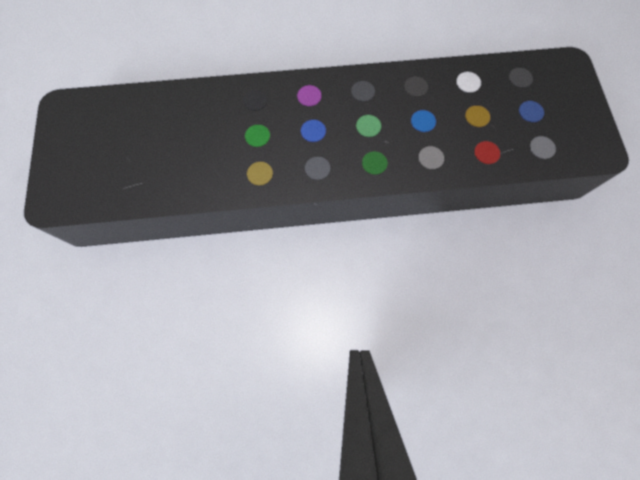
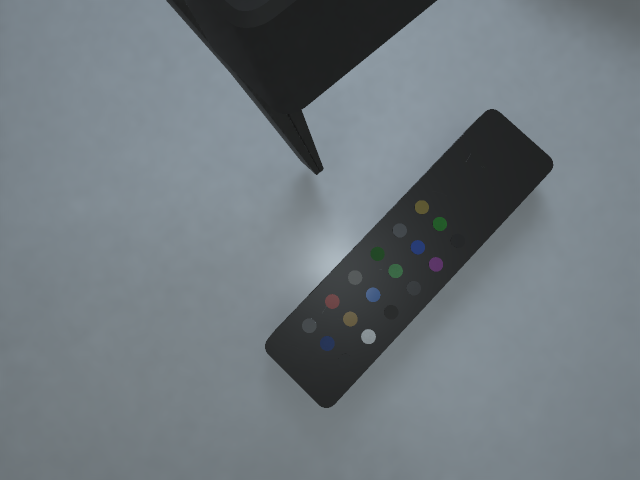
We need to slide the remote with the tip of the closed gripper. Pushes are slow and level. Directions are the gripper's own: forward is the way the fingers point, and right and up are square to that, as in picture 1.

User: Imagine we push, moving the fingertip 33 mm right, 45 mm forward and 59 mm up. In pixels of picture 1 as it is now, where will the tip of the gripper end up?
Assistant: (459, 129)

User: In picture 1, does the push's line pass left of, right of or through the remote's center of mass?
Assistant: Right of it

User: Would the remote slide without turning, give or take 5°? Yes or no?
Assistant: No

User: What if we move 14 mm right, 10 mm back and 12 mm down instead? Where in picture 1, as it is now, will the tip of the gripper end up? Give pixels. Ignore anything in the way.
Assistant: (417, 443)

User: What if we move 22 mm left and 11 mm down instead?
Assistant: (273, 405)
